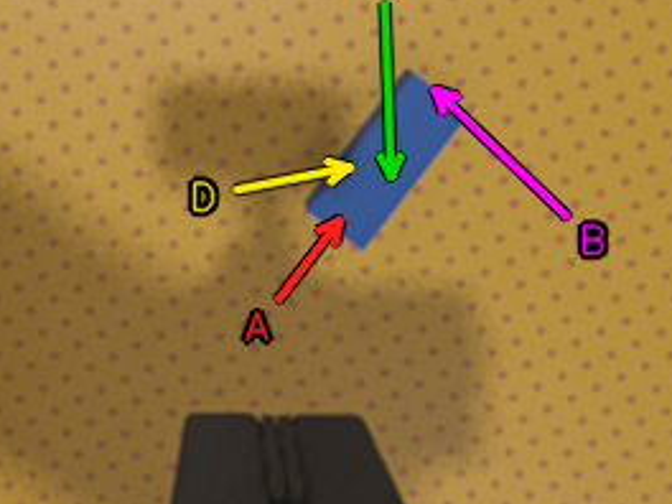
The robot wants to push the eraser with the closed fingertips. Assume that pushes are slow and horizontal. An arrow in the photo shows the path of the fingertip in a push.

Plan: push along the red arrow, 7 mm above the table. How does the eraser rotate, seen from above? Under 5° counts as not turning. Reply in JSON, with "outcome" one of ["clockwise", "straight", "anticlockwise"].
{"outcome": "straight"}

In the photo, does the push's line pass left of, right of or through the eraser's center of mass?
Through it

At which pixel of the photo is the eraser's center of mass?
(384, 158)

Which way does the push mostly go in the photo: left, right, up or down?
up

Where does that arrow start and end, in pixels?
From (279, 298) to (339, 220)
